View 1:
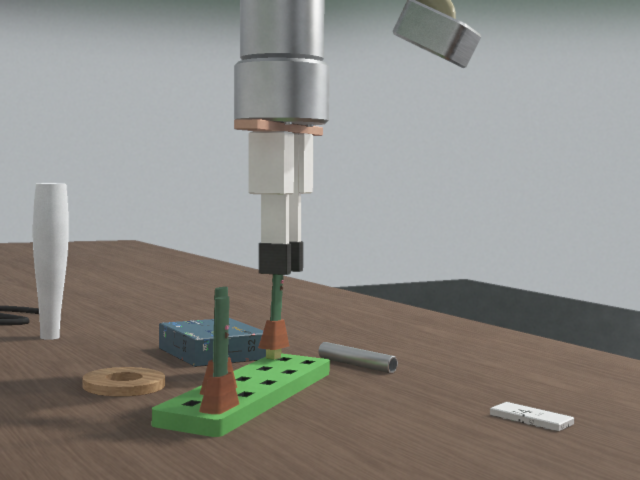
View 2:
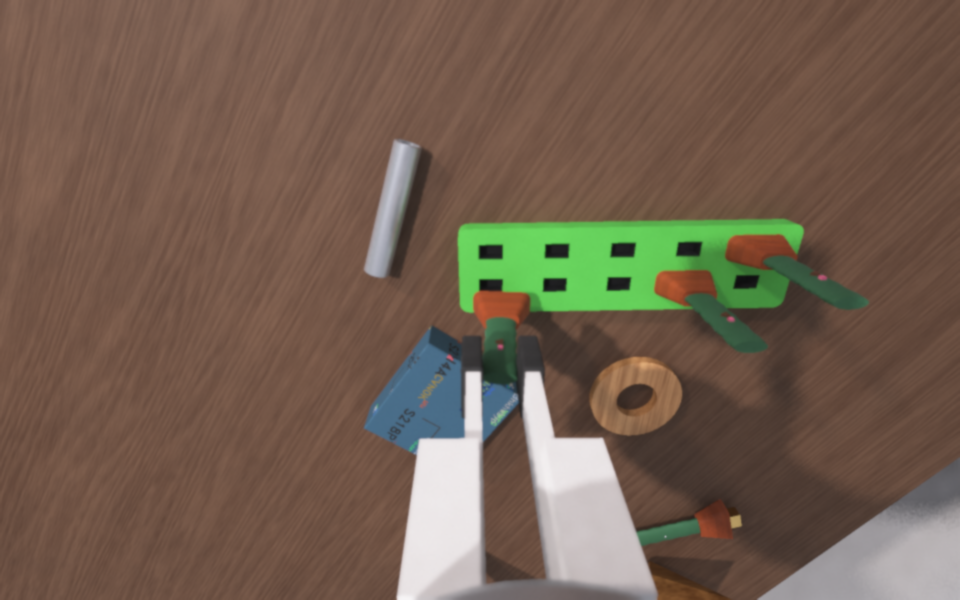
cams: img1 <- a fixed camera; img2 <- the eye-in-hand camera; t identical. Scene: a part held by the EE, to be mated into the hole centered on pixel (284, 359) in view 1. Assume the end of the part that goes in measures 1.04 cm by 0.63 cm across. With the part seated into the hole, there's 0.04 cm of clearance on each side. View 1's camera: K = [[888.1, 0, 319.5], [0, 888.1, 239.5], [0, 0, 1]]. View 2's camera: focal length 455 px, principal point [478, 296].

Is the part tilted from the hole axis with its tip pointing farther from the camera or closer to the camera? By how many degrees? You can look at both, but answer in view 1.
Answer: 4° closer
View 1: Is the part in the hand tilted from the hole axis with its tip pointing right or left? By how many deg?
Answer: 1° left
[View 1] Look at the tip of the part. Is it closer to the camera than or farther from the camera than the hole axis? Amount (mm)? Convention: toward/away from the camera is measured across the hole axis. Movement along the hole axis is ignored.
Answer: 2 mm closer
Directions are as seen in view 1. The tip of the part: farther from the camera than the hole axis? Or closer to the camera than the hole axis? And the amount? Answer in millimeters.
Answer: 2 mm closer
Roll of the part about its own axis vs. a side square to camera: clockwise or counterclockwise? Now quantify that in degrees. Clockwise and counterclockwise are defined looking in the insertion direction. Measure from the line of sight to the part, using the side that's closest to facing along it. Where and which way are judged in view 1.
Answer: Can't tell exactly from this view: somewhere between 31° clockwise and 1° clockwise. A closer look or another angle would help.
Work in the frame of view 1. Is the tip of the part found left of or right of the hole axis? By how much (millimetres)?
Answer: 7 mm left
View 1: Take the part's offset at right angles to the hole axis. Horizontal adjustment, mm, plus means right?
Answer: 7 mm
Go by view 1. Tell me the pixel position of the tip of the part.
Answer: [273, 358]
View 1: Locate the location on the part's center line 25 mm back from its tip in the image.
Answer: [275, 320]
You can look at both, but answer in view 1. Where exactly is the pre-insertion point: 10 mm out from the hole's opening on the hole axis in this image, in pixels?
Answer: [284, 344]
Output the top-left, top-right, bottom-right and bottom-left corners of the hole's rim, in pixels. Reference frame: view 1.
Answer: [275, 360], [283, 356], [292, 358], [285, 361]
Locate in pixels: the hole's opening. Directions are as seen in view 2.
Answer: [490, 285]
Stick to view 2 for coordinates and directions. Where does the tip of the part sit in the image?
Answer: [501, 297]
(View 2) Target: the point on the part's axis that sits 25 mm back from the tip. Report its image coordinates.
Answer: [501, 322]
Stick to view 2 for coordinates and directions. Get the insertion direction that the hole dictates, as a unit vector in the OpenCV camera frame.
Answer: [-0.01, -0.42, 0.91]
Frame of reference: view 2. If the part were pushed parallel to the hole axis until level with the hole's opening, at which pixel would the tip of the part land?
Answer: [501, 296]
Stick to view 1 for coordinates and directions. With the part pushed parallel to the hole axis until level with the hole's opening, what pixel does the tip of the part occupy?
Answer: [273, 359]
